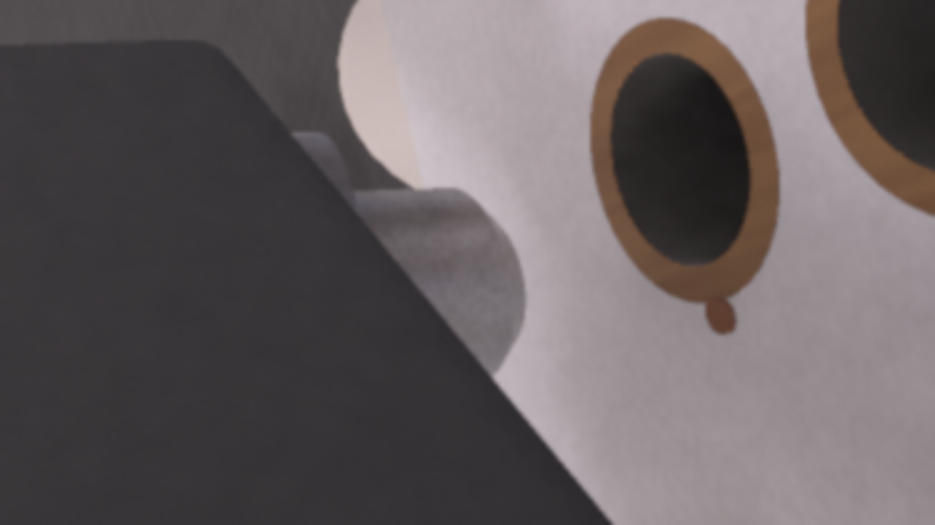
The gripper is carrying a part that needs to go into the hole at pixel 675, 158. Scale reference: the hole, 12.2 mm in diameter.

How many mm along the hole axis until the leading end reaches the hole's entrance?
8.1 mm
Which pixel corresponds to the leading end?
[489, 281]
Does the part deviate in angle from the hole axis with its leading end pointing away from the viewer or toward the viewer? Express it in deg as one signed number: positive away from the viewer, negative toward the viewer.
0
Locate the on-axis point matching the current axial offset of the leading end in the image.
[540, 164]
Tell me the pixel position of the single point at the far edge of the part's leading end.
[456, 280]
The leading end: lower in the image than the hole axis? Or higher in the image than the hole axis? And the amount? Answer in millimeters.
Lower, 6.7 mm
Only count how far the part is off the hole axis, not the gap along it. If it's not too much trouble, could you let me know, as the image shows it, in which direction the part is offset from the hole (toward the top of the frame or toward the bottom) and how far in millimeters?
Toward the bottom of the frame, 6.7 mm
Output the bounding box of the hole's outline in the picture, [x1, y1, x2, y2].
[610, 52, 751, 266]
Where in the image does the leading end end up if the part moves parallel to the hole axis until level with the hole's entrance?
[615, 275]
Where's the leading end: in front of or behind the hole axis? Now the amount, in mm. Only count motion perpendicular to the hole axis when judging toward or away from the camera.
Behind, 7.7 mm
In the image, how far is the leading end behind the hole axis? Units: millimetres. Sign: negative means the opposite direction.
+7.7
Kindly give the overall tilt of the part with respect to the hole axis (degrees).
0°
